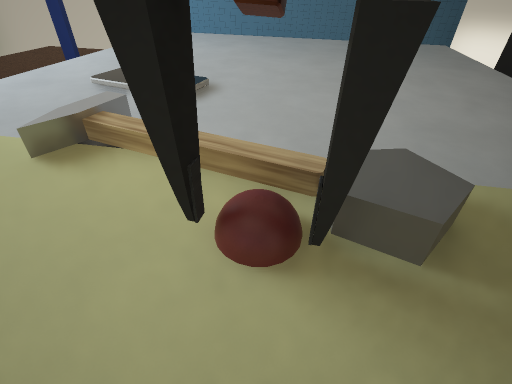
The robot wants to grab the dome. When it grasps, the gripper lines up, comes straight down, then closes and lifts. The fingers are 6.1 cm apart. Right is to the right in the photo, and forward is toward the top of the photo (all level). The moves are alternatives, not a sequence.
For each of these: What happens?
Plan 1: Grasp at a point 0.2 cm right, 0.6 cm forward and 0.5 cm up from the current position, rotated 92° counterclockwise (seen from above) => It slips out of the fingers as they lift.
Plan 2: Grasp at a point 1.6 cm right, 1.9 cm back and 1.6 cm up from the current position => The fingers miss it, and close on air.
